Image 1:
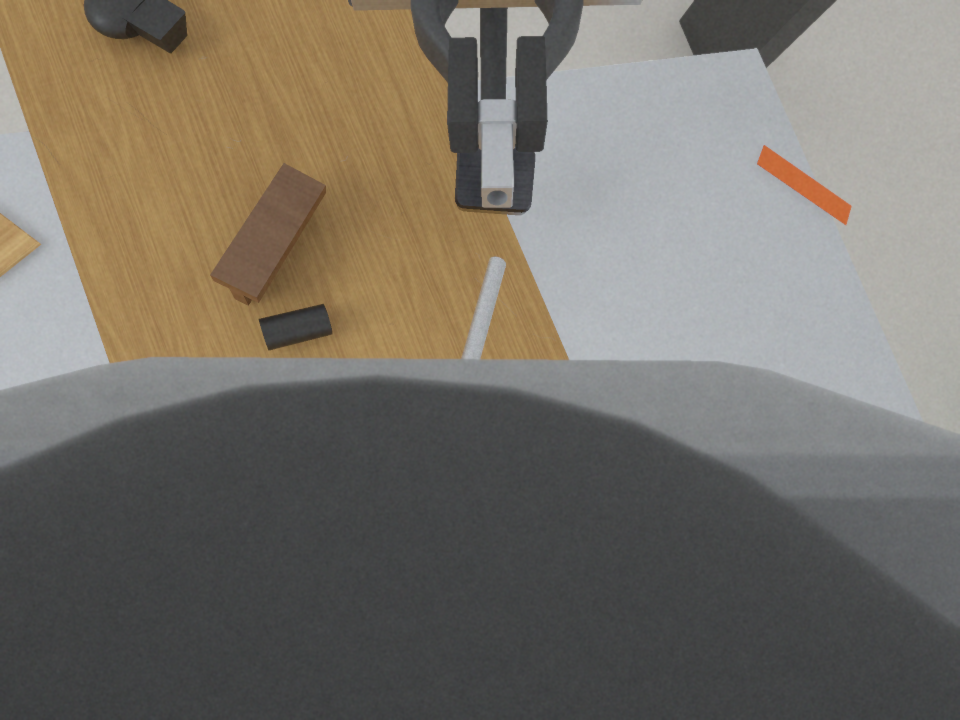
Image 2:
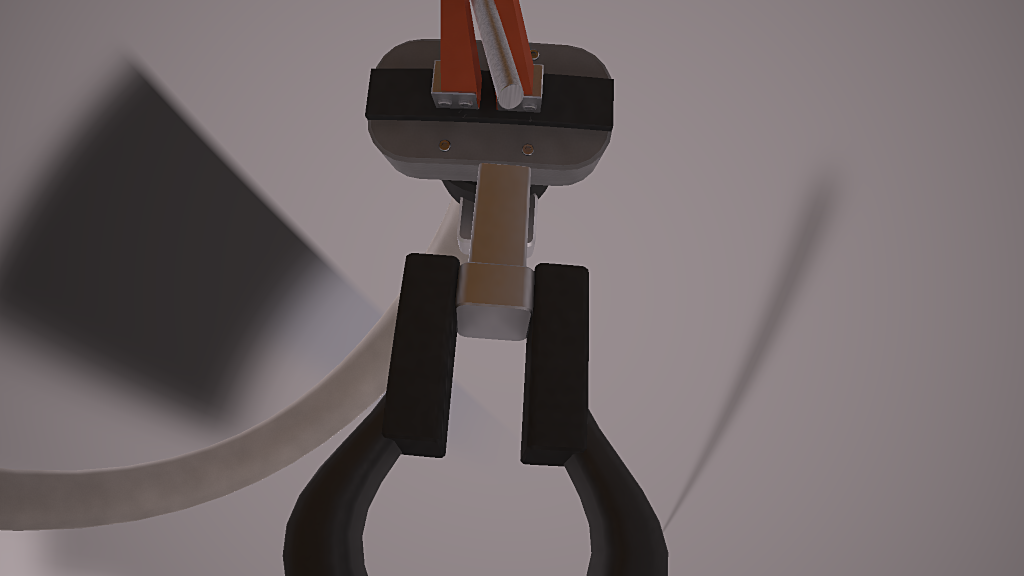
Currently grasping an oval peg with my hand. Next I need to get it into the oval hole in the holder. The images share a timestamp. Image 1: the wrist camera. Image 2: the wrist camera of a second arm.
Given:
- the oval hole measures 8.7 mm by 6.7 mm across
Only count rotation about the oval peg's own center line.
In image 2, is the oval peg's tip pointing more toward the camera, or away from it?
Toward

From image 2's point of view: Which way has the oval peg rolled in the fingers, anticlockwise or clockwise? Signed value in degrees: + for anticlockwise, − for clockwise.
-3.9

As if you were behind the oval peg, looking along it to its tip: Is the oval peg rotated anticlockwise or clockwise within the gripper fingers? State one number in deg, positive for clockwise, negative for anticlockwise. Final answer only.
-3.9

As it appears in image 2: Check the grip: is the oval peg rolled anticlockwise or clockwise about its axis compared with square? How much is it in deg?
Clockwise, 3.9°
